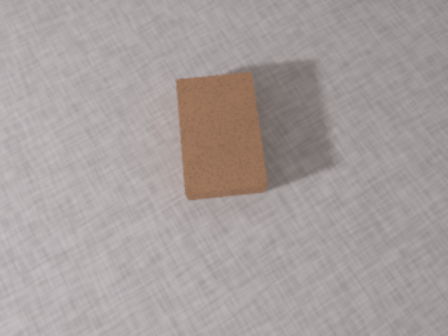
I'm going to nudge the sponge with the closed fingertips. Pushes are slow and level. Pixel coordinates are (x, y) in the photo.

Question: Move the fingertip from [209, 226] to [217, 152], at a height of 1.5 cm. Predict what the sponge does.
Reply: It slides along with almost no turn.
